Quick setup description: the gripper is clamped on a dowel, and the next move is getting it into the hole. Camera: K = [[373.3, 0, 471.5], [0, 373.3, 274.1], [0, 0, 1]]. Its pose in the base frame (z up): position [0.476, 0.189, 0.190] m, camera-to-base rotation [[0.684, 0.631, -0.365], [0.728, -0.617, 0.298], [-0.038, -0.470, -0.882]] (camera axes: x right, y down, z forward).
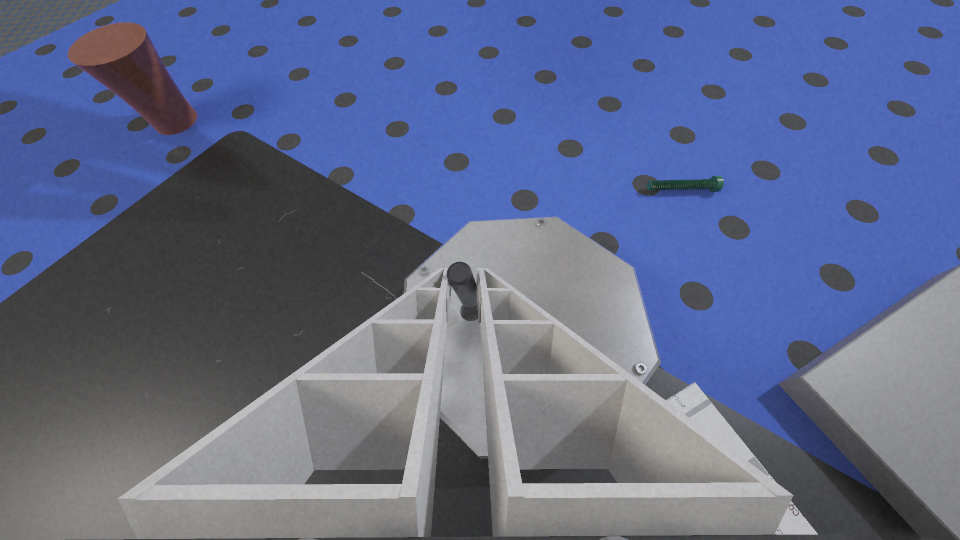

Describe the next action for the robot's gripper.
Tilt the dowel's upper end 5 deg right and 8 deg away from the camera, pivoting on its lower end. Move the dowel 2.0 mm toward the camera. Then push it straight in.
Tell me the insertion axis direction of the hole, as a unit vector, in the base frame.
[0.00, 0.00, -1.00]
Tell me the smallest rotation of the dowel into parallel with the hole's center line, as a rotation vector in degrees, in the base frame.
[-9, -3, 0]
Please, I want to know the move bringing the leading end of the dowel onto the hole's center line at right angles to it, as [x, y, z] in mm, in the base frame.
[1.4, -1.4, 0.0]
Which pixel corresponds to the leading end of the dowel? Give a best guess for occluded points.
(470, 297)
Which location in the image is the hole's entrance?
(470, 310)
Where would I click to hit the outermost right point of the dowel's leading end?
(478, 296)
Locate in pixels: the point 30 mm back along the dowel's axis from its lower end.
(459, 275)
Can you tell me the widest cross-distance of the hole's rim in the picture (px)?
22 px
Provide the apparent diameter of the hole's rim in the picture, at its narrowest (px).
20 px
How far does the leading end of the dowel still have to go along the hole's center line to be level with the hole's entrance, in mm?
9.6 mm
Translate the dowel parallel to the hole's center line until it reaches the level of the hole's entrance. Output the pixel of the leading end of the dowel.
(471, 306)
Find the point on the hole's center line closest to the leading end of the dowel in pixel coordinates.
(470, 302)
